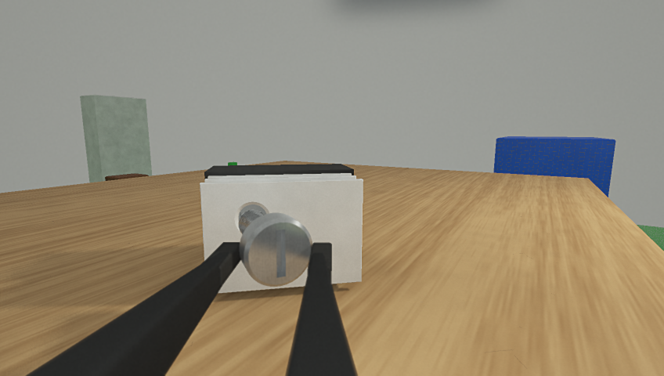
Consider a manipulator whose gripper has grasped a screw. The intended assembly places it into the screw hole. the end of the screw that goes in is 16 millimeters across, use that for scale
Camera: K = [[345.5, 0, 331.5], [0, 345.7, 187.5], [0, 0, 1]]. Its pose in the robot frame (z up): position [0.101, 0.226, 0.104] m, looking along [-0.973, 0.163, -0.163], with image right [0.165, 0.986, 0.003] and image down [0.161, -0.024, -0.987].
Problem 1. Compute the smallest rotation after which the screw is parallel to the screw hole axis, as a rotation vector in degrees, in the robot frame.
[0, 0, -14]
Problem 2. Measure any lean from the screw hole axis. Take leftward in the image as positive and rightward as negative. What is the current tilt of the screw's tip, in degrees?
14°
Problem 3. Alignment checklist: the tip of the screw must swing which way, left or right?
right
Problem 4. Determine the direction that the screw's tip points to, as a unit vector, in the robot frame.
[-0.96, -0.27, 0.00]
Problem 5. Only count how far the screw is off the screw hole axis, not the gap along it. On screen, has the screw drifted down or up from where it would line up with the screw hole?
Up
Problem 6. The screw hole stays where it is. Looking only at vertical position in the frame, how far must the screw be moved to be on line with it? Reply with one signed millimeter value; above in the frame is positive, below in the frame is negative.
-1.0 mm
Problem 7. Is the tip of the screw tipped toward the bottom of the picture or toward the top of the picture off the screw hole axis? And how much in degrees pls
0 deg
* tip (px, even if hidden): (252, 222)
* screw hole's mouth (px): (252, 219)
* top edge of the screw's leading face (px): (251, 210)
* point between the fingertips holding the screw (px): (277, 251)
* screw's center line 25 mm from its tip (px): (263, 234)
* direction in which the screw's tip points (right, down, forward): [-0.43, -0.15, 0.89]
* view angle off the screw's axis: 19 deg
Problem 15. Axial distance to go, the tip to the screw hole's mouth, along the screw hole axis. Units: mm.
Hard to tell from nearly end-on: probably 0 to 19 mm. A look from the side would settle it.
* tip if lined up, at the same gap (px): (252, 224)
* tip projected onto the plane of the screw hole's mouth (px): (252, 217)
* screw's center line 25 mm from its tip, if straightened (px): (250, 236)
